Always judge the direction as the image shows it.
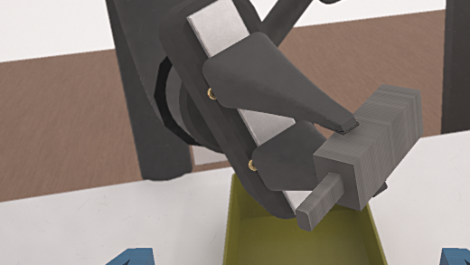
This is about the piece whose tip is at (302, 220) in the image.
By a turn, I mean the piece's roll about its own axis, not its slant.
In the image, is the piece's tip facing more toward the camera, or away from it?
toward
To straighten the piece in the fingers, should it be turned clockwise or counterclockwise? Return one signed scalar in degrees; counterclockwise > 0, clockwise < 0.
19.0
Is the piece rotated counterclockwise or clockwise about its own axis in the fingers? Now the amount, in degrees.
19.0° clockwise
